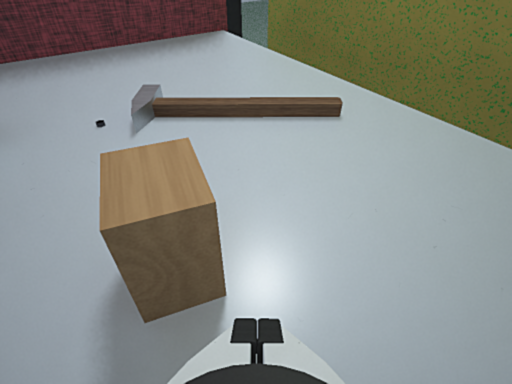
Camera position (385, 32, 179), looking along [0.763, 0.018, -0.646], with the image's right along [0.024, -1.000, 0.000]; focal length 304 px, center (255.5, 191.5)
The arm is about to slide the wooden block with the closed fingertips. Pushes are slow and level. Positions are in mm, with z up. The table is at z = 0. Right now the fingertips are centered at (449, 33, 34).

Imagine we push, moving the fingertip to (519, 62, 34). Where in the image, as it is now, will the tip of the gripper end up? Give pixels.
(214, 228)

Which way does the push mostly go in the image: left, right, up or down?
up

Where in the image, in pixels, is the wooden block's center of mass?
(167, 228)

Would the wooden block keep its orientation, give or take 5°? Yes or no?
No
